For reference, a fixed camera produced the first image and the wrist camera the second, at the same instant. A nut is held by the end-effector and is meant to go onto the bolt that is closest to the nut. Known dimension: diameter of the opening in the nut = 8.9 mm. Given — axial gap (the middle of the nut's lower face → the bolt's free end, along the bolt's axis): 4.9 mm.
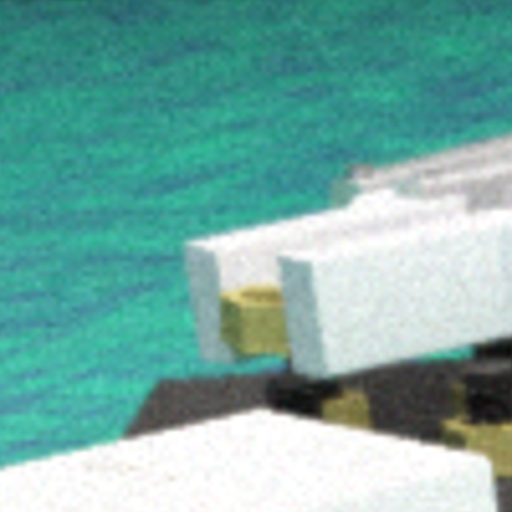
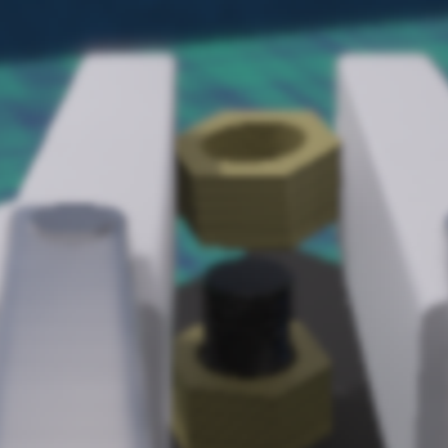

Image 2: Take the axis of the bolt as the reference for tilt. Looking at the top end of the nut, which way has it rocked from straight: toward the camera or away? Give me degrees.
Toward the camera, 3.2°

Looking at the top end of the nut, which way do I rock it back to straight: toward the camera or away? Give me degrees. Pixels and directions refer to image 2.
Away from the camera, 3.2°

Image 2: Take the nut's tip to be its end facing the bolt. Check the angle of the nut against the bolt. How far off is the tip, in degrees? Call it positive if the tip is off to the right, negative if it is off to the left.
+5.4°

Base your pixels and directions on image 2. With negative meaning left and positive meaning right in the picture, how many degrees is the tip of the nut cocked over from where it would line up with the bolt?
5.4°

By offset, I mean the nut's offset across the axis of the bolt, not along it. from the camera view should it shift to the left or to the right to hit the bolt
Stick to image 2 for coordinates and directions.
to the left

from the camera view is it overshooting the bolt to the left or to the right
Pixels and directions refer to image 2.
to the right
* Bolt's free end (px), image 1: (291, 381)
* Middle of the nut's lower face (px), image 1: (276, 345)
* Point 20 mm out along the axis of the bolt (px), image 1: (269, 231)
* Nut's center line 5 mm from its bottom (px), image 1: (273, 308)
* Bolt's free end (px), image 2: (247, 274)
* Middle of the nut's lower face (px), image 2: (260, 215)
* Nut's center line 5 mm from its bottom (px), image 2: (255, 161)
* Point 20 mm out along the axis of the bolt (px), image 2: (250, 45)
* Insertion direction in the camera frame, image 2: [-0.01, 0.96, 0.28]
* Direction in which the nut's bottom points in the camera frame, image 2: [0.09, 0.94, 0.33]
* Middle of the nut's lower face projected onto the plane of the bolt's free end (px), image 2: (259, 269)
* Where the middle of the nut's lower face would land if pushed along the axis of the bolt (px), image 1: (281, 381)
